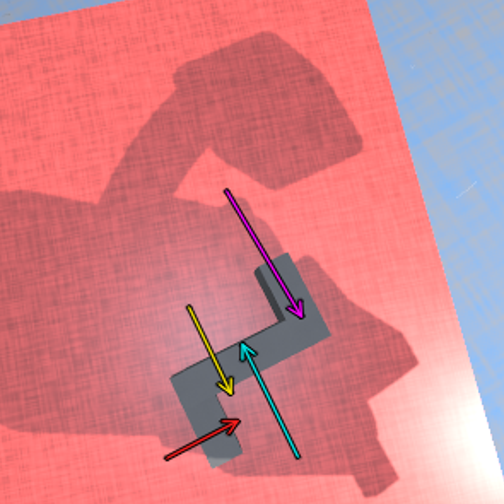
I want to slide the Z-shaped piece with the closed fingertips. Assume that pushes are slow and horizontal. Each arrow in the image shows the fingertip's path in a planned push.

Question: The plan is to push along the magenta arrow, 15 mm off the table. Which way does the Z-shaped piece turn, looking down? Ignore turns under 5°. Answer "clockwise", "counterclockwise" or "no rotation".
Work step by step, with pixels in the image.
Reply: The push goes from (226, 191) to (301, 316).
In the image, it goes mostly down.
The center of mass is at (248, 356).
The push's line passes right of the center of mass.
Pushing down, right of the center of mass, turns it clockwise.
Answer: clockwise
